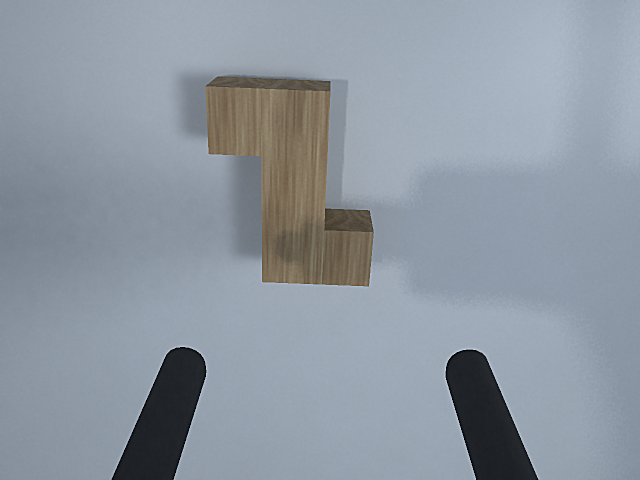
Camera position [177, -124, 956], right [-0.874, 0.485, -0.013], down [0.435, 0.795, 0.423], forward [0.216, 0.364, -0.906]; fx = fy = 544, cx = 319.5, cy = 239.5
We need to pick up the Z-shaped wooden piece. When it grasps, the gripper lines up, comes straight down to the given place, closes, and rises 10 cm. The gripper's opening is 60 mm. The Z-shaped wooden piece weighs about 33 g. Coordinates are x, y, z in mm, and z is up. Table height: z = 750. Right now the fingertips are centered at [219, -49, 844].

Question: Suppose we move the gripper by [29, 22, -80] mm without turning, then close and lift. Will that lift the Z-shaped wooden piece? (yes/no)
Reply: no

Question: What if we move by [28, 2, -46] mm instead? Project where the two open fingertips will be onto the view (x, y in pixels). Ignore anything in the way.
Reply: [170, 315] and [346, 317]

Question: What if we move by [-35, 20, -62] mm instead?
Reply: [355, 256] and [525, 257]

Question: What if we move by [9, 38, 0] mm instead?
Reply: [255, 471] and [469, 473]
